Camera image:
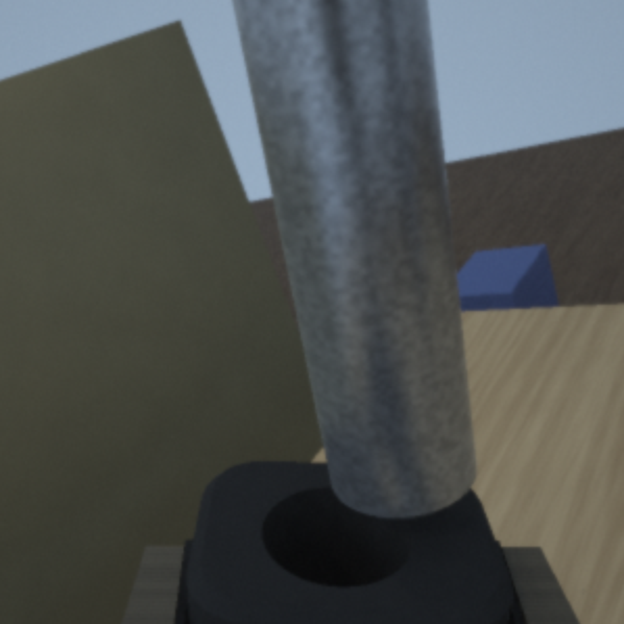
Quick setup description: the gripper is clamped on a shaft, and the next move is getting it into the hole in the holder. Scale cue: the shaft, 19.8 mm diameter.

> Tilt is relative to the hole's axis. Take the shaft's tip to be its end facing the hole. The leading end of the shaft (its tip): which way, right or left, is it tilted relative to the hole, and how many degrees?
Right, 12°

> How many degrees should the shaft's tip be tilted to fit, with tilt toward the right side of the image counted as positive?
-12°

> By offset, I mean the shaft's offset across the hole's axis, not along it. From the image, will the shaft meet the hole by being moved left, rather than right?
Yes

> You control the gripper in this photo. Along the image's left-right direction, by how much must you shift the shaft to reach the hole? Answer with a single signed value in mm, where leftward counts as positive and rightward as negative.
+8.5 mm

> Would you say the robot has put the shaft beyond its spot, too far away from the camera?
Yes

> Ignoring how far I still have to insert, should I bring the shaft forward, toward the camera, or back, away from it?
I should bring it forward.
